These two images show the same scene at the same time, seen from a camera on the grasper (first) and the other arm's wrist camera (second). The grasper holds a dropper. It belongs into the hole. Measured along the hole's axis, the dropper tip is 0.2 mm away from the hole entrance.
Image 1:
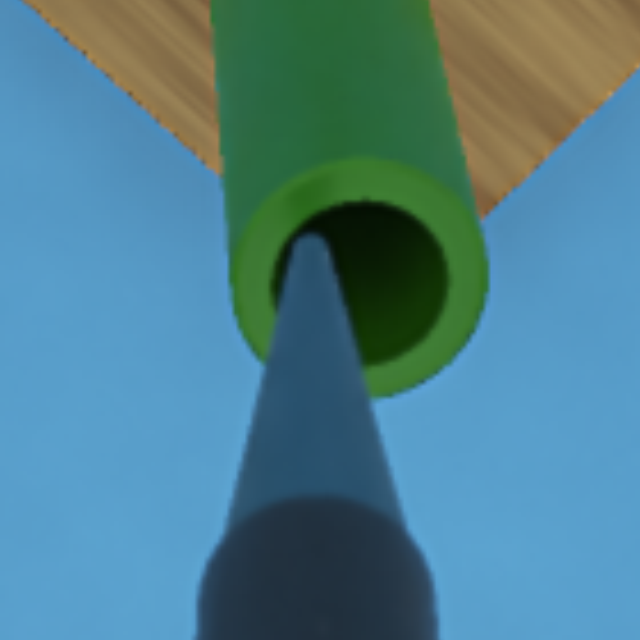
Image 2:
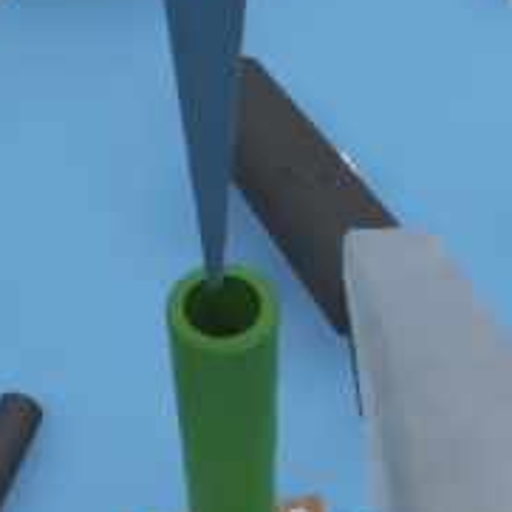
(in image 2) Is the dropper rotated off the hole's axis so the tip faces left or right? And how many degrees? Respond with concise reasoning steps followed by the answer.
Tip at (215, 283)
30 mm back along its center line: (208, 97)
If it were straight, that would be at (206, 111)
The difference has a component of 2.1 px right
At about 9.37 px/mm, that's 2.1 / 9.37 = 0.2 mm
Its tail end leans asin(0.2 / 30) = 0° that way
So: 0°

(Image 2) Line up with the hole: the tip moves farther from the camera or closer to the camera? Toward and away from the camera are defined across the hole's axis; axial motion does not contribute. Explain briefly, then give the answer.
Image 2: tip at (215, 283), hole at (222, 305)
Image 1: tip at (310, 251), hole at (359, 284)
Let g be the gap along the axis, d the offset away from image 2's camera, and s the offset to the right in image 2
s ≈ -0.8 mm
In image 2 it looks 2.8 mm out along the axis: 0.6 g + 0.8 d = 2.8
In image 1 it looks -2.3 mm out along the axis: 0.37 g - 0.8 d - 0.47 s = -2.3
Solving: g = 0.1 mm, d = 3.4 mm
So: Closer

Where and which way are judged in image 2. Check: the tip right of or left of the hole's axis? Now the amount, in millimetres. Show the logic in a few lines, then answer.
Tip at (215, 283), hole at (222, 305)
Gap along the axis ≈ 0.2 mm
Pushed straight in, it lands at (215, 284)
Its miss has a component of 6.3 px left
Scale that way ≈ 7.97 px/mm
Offset = 6.3 / 7.97 = 0.8 mm
So: Left, 0.8 mm
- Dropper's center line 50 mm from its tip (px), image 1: (316, 609)
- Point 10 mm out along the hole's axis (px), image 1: (370, 355)
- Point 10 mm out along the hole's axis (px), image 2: (220, 254)
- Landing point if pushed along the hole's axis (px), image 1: (310, 249)
